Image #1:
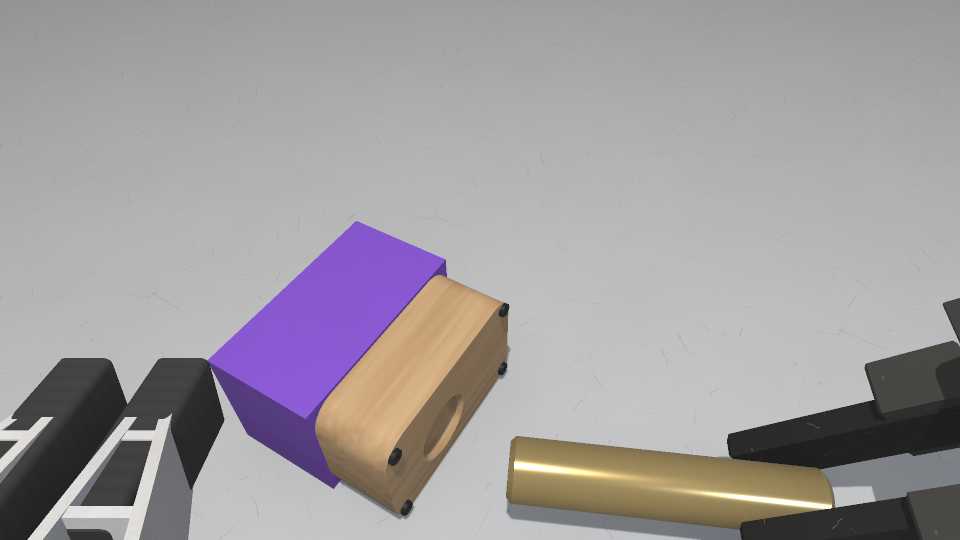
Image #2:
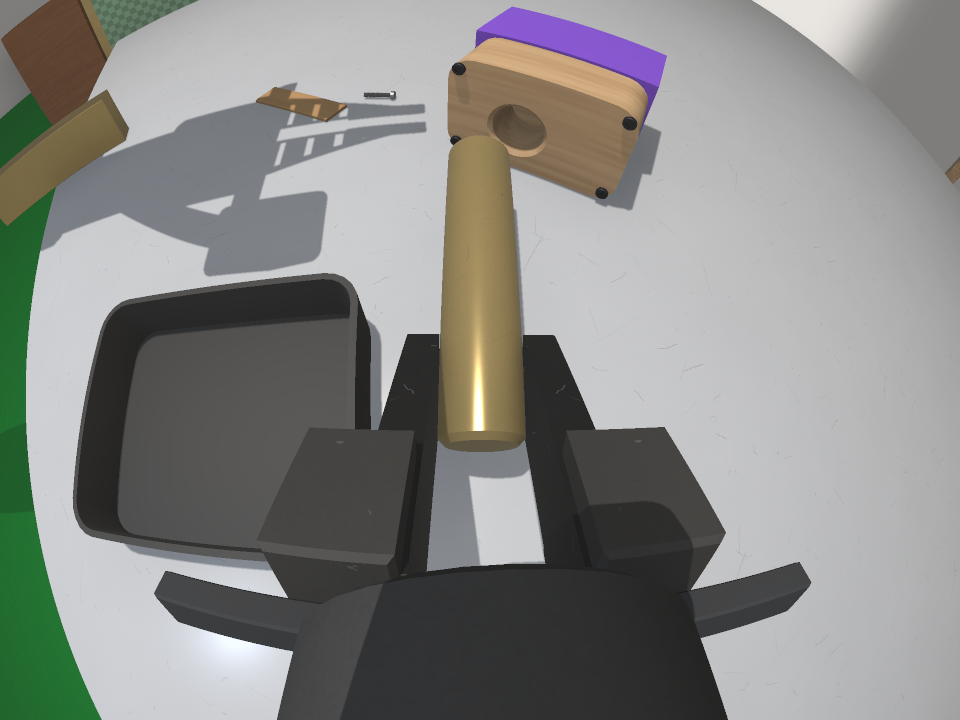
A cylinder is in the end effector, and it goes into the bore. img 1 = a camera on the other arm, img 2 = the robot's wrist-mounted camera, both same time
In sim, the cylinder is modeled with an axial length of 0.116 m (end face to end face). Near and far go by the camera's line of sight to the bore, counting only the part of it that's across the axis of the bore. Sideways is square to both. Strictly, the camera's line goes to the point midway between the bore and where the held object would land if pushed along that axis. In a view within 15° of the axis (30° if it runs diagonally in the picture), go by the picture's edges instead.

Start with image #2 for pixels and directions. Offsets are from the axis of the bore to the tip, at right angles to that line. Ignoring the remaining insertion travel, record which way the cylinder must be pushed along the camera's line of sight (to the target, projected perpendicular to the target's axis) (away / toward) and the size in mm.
Away, 4 mm

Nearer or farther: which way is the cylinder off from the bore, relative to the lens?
Nearer

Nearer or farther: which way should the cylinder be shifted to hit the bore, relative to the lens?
Farther

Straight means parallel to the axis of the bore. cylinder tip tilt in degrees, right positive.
-23

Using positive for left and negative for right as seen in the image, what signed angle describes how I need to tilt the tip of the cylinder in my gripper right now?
-23°

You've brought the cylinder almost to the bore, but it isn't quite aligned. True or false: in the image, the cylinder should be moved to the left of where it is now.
False
